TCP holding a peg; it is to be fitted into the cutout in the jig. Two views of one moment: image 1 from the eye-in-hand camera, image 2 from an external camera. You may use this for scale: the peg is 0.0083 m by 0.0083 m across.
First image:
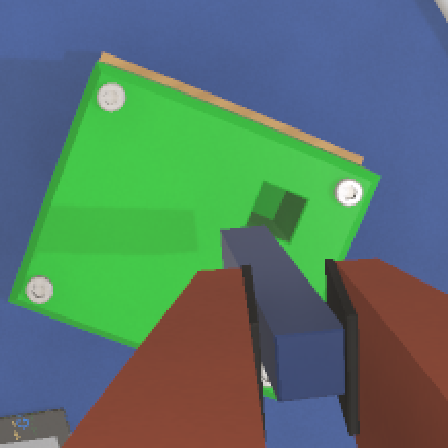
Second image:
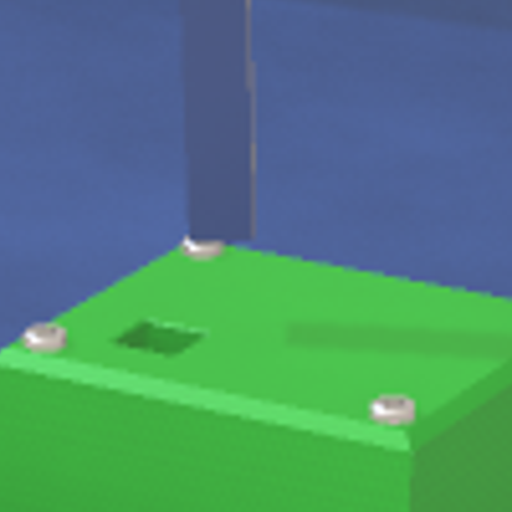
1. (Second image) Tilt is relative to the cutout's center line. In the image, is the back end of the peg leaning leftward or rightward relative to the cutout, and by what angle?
Leftward, 3°

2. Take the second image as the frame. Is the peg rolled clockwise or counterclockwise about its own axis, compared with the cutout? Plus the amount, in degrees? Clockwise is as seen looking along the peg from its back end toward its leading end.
counterclockwise, 27 degrees

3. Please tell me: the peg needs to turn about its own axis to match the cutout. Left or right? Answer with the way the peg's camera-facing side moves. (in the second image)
left

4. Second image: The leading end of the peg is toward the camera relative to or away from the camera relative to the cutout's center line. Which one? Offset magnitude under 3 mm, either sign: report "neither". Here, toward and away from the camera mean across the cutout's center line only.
away

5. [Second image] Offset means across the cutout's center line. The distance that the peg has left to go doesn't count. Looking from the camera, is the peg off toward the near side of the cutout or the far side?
Far side
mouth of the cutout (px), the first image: (276, 212)
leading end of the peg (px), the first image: (244, 249)
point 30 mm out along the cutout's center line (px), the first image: (297, 241)
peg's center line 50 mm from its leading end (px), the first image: (293, 334)
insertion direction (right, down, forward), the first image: [-0.08, -0.30, 0.95]
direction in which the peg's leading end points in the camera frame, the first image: [-0.13, -0.32, 0.94]
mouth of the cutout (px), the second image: (159, 337)
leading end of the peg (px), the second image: (223, 232)
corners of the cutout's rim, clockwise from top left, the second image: (109, 342), (146, 320), (209, 332), (172, 355)
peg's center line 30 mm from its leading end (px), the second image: (215, 6)
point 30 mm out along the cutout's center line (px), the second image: (161, 115)
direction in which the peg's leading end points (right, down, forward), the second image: [0.09, 0.92, 0.37]
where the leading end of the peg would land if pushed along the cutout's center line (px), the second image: (221, 327)
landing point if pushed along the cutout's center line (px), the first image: (238, 236)
